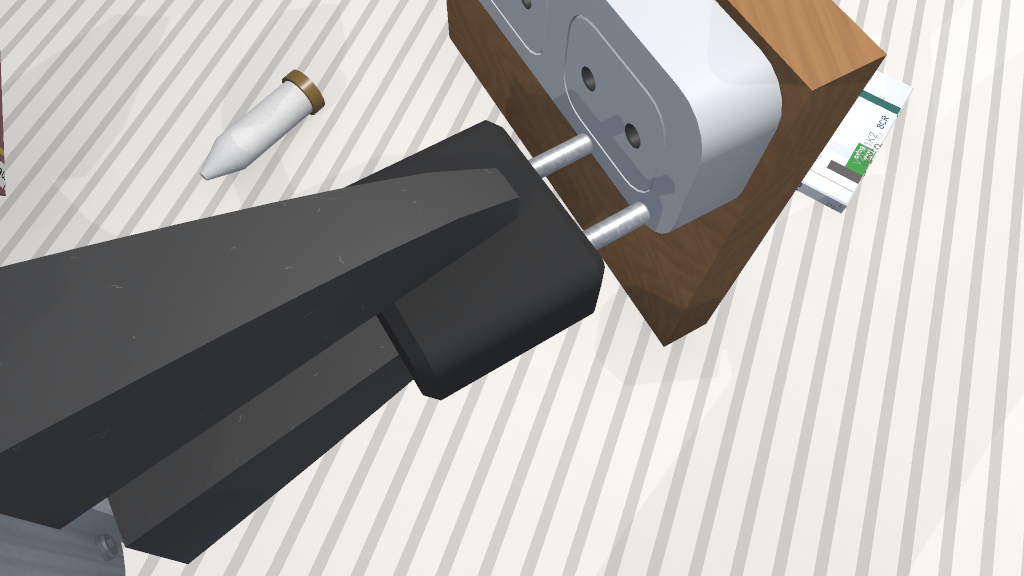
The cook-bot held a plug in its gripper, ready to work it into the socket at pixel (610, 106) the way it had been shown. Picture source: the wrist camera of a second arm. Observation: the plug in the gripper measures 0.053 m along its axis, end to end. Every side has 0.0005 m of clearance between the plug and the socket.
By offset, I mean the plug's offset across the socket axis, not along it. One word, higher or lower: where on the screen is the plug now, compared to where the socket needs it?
lower
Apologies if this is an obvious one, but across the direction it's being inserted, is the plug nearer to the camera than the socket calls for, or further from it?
nearer
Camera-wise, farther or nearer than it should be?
Nearer
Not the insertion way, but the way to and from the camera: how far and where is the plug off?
26.1 mm too close to the camera
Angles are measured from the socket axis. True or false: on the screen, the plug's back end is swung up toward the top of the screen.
False
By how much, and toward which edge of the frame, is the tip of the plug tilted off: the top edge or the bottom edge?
1.9° toward the top edge
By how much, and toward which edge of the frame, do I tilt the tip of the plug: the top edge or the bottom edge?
1.9° toward the bottom edge
